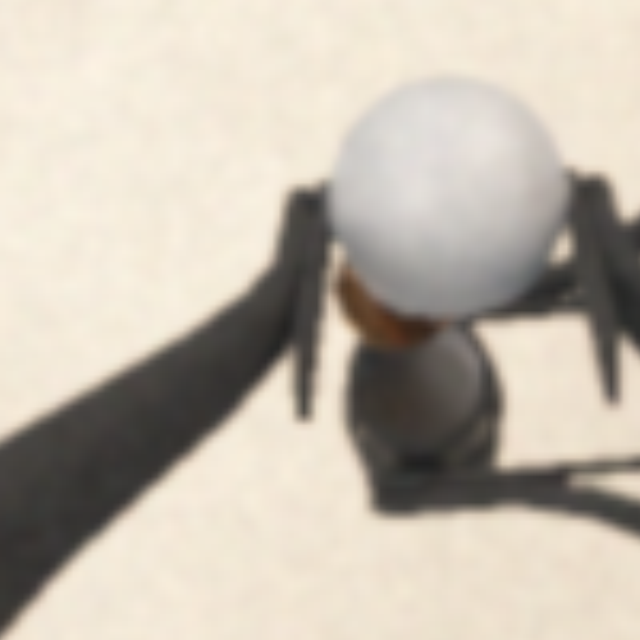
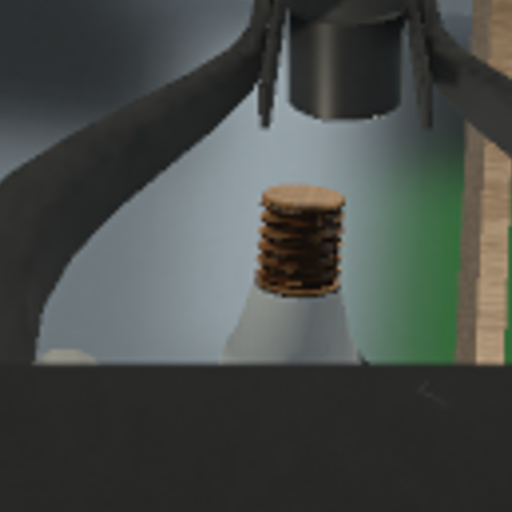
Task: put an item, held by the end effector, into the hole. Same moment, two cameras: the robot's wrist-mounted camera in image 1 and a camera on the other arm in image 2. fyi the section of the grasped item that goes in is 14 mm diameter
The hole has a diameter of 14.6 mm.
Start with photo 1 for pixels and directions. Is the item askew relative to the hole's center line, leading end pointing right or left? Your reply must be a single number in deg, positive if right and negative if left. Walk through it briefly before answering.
Leading end at [393, 291]
30 mm back along its center line: [451, 190]
If it were straight, that would be at [379, 215]
The difference has a component of 71.6 px right
At about 10.61 px/mm, that's 71.6 / 10.61 = 6.7 mm
Its tail end leans asin(6.7 / 30) = 13° that way, so its leading end points left
So: -13

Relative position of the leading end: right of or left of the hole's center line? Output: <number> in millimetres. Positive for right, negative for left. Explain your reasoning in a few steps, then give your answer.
Leading end at [393, 291], hole at [419, 378]
Gap along the axis ≈ 17.0 mm
Pushed straight in, it lands at [399, 325]
Its miss has a component of 21.3 px left
Scale that way ≈ 8.43 px/mm
Offset = 21.3 / 8.43 = 2.5 mm
So: -2.5

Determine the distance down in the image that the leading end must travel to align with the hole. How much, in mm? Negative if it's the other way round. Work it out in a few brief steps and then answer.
Leading end at [393, 291], hole at [419, 378]
Gap along the axis ≈ 17.0 mm
Pushed straight in, it lands at [399, 325]
Its miss has a component of 52.5 px up in the image
Scale that way ≈ 8.41 px/mm
Offset = 52.5 / 8.41 = 6.2 mm
So: 6.2

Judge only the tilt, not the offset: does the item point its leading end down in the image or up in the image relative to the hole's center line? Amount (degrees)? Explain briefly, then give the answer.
Leading end at [393, 291]
30 mm back along its center line: [451, 190]
If it were straight, that would be at [379, 215]
The difference has a component of 27.8 px up in the image
At about 10.22 px/mm, that's 27.8 / 10.22 = 2.7 mm
Its tail end leans asin(2.7 / 30) = 5° that way, so its leading end points down in the image
So: down, 5°
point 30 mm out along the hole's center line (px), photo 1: [411, 321]
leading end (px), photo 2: [304, 194]
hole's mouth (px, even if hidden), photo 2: [344, 99]
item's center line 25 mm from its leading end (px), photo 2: [291, 353]
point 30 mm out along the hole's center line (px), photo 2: [343, 276]
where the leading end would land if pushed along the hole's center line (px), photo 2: [303, 94]

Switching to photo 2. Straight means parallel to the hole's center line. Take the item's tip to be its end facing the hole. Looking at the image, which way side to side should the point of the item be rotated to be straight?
Left
